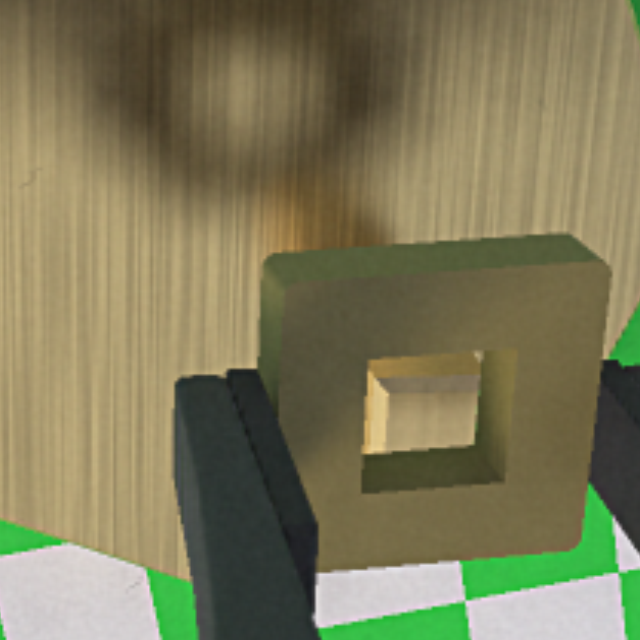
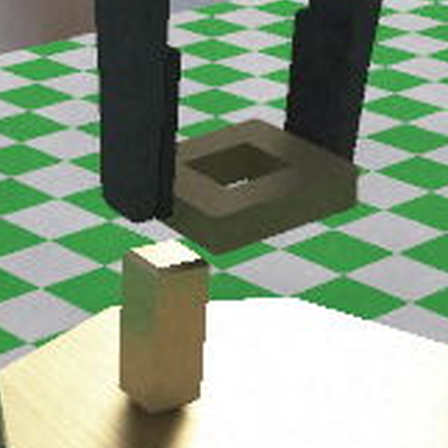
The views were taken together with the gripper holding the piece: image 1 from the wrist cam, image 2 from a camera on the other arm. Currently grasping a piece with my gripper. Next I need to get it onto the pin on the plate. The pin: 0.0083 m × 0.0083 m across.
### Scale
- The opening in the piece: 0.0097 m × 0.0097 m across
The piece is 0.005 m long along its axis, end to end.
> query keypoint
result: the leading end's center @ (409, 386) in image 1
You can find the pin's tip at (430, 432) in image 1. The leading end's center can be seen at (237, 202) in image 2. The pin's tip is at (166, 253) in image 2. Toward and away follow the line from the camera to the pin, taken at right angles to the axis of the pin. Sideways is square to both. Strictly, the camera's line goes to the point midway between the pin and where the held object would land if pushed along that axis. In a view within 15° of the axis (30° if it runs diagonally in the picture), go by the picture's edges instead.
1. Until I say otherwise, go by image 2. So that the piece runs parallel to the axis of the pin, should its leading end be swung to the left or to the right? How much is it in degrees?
left, 5°

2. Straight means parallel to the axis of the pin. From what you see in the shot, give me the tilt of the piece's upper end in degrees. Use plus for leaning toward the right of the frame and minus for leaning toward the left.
-5°

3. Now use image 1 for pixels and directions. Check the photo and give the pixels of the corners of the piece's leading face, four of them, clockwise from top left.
(260, 251), (576, 230), (547, 511), (249, 536)

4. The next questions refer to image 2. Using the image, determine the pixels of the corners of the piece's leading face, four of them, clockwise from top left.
(119, 199), (256, 153), (360, 206), (215, 258)

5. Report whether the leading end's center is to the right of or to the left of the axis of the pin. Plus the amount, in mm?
right, 8.5 mm

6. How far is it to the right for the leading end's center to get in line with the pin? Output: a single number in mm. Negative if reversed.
-8.5

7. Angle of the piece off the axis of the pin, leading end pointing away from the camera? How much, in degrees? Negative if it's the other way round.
+4

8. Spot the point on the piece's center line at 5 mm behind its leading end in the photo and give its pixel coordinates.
(237, 164)

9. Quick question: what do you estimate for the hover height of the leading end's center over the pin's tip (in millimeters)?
9.0 mm

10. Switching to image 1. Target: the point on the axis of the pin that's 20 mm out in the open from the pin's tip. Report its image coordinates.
(516, 587)

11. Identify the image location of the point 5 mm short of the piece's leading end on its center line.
(438, 422)

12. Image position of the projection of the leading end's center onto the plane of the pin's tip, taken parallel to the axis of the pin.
(377, 329)

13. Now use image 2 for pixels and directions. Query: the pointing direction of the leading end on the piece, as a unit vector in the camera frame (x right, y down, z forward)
[0.09, 0.80, 0.59]

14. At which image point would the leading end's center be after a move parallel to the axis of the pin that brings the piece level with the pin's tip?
(232, 270)

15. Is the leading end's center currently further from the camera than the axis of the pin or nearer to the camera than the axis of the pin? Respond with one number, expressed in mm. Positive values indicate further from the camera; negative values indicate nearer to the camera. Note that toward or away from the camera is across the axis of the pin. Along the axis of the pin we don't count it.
-4.3

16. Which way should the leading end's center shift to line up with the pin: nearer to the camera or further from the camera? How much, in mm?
further, 4.3 mm

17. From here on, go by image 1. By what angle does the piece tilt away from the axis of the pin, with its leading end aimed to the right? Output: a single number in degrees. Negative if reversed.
-5

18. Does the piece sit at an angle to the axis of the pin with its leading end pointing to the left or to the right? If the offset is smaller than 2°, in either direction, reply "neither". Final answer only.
left
